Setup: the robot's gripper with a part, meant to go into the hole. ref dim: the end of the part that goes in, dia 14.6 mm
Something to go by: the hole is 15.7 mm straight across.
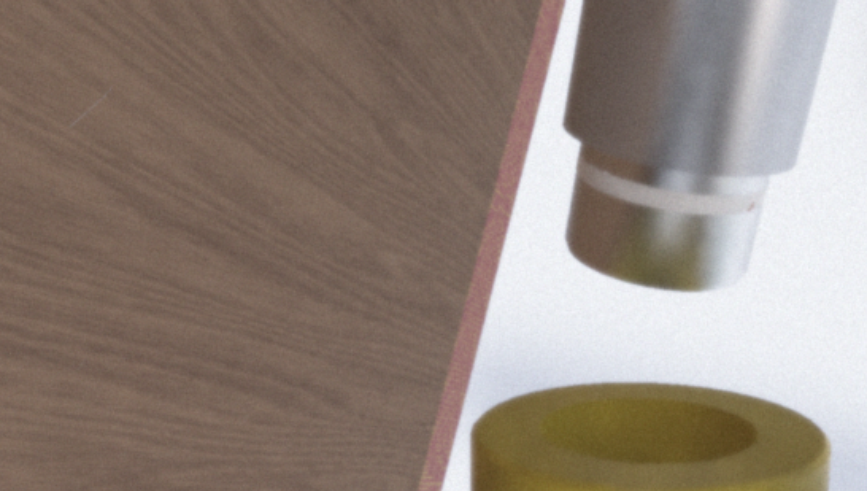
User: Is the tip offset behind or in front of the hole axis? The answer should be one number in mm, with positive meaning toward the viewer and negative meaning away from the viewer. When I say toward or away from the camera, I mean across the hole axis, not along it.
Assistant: -12
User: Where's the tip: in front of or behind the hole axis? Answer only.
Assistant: Behind
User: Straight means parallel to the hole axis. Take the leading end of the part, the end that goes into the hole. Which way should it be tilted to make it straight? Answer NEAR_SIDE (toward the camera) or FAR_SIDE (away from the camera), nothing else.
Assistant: NEAR_SIDE
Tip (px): x=653, y=258
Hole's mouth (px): x=647, y=428
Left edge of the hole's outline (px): x=539, y=424
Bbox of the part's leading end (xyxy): [567, 227, 741, 292]
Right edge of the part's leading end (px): x=741, y=272
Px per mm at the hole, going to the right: 14.0
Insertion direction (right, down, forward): [0.01, 0.96, 0.27]
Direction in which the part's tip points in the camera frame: [-0.12, 0.89, 0.44]
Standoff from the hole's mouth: 10 mm
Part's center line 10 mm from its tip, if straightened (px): x=658, y=129
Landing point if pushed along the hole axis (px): x=649, y=383
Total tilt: 13°
